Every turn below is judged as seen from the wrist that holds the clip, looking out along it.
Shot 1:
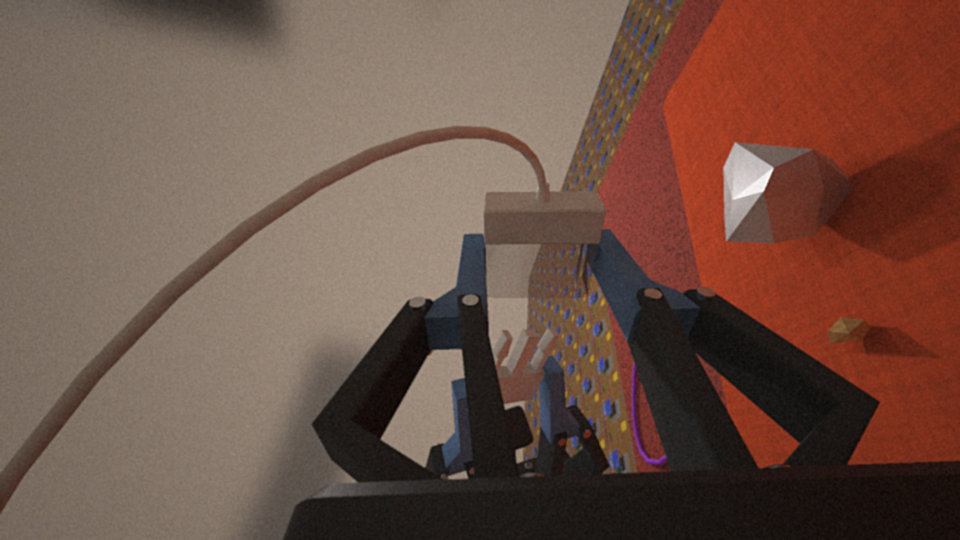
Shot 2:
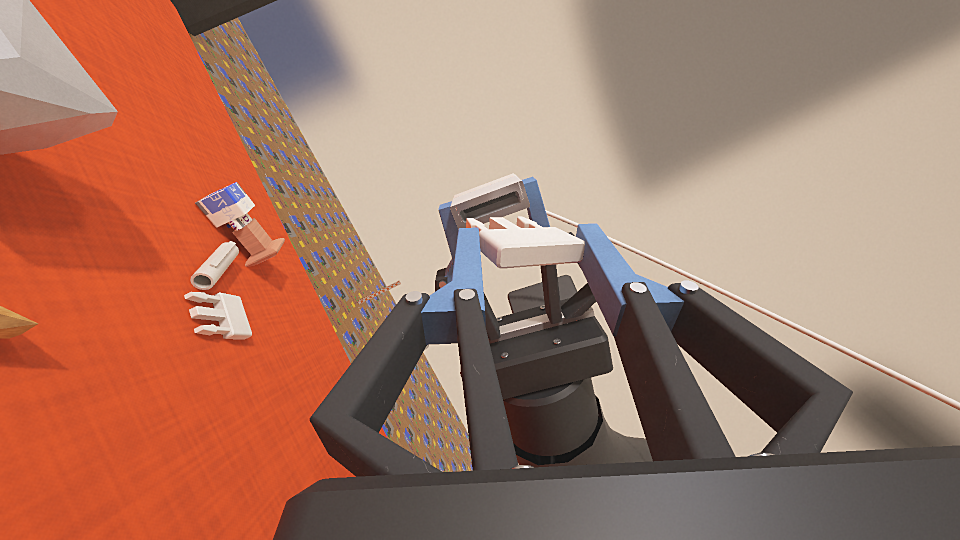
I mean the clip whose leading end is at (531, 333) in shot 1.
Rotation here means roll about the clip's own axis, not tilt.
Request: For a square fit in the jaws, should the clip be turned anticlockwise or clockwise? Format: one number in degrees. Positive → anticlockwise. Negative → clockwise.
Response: 5
